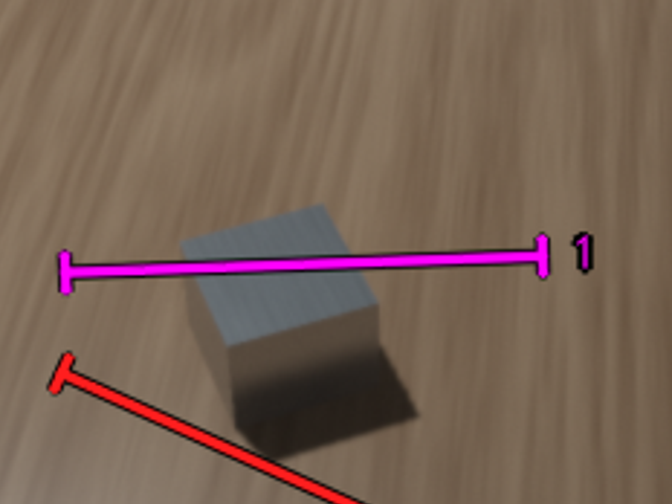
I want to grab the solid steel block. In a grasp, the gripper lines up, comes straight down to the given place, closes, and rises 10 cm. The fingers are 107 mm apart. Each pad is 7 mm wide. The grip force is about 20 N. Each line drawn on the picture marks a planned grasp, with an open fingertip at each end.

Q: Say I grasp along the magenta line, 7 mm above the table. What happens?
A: It slips out as the fingers close.
